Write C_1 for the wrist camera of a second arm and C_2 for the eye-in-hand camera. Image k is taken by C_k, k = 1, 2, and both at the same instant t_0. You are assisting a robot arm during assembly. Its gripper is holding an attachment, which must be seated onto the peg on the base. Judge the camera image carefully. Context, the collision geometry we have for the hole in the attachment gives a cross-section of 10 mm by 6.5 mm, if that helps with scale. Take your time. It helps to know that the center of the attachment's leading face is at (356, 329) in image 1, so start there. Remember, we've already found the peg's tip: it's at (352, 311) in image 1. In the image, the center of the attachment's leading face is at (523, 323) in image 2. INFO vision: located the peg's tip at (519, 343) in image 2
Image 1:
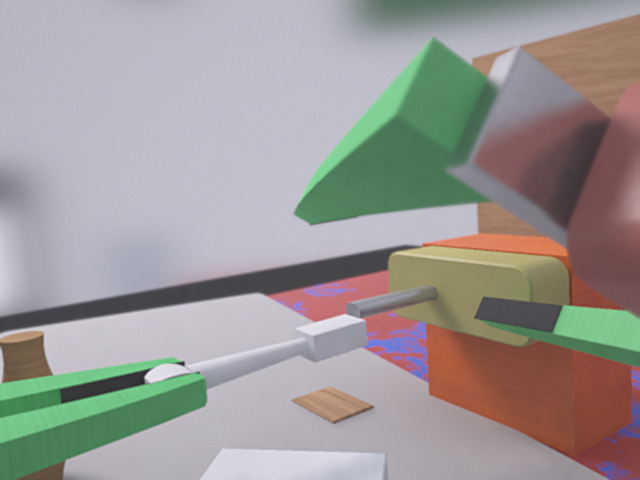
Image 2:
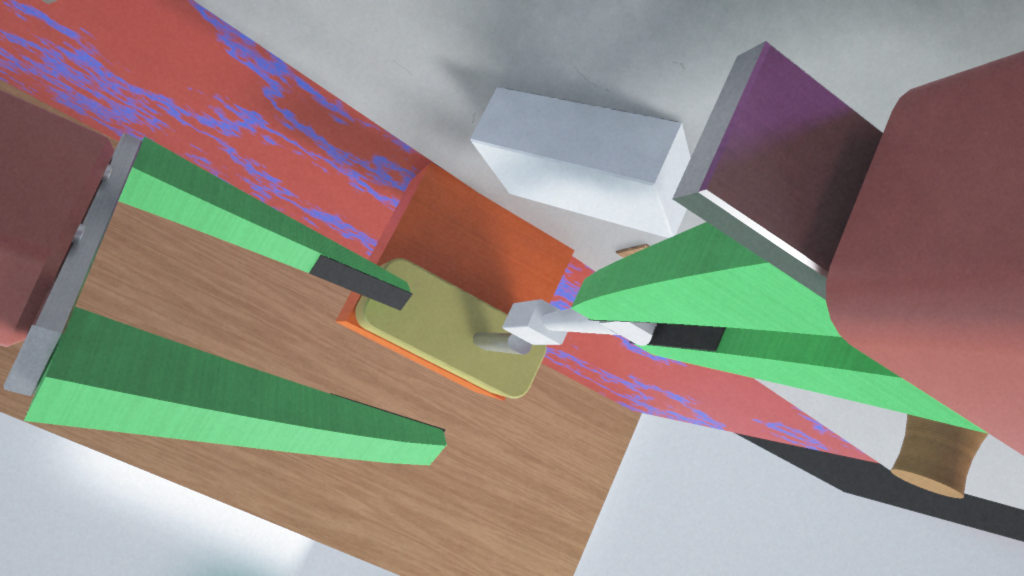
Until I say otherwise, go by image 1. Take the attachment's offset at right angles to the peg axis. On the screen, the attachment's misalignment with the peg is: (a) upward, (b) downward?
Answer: (b) downward

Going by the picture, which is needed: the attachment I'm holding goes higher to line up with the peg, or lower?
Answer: higher

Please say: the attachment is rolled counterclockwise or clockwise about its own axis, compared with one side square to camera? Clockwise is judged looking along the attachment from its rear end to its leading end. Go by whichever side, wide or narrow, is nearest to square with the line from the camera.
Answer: Clockwise

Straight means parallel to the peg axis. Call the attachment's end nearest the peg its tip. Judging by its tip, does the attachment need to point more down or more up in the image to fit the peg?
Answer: down

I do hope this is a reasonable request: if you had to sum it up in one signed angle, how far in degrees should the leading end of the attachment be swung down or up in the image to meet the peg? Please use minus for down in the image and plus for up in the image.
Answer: -1.7°

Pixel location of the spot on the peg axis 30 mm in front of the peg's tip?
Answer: (289, 326)

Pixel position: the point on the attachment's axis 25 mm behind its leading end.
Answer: (304, 345)

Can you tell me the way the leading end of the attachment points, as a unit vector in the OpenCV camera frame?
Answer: [0.82, -0.15, 0.55]

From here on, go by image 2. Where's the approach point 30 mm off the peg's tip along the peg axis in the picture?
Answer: (551, 346)

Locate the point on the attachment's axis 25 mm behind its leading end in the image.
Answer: (550, 321)

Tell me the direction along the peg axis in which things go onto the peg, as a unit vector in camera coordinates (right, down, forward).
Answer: [-0.35, 0.05, 0.94]

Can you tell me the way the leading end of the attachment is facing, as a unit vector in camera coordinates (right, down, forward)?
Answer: [-0.36, 0.08, 0.93]

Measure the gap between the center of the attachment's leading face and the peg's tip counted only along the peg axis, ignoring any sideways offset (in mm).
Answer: 0.3

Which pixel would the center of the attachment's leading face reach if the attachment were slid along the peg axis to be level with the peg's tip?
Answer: (523, 323)

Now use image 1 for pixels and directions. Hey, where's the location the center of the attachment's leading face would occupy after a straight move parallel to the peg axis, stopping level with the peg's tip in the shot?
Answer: (356, 329)

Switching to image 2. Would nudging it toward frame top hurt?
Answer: Yes

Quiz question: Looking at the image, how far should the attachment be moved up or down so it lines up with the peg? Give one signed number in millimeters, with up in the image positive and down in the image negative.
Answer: -7.5 mm
